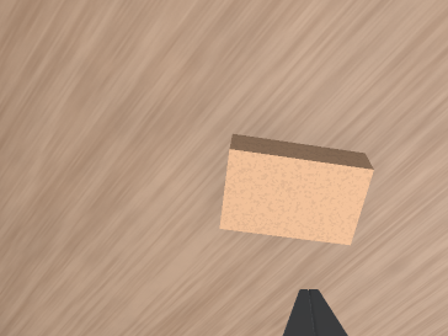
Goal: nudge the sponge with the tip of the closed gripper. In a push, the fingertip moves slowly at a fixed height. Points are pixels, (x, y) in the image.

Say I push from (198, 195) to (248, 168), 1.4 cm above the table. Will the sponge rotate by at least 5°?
Yes.
